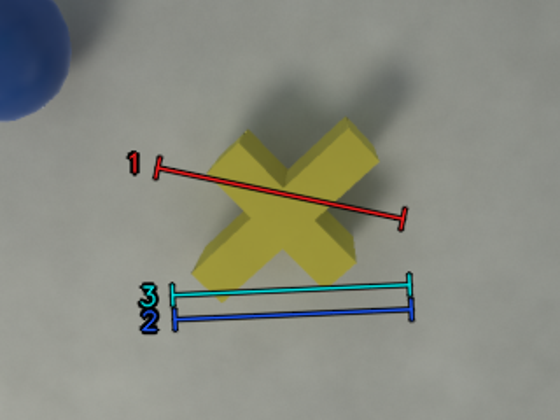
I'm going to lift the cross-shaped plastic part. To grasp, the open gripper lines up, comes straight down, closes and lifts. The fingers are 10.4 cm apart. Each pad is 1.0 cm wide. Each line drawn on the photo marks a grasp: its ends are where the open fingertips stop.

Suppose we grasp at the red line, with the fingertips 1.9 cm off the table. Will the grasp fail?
No
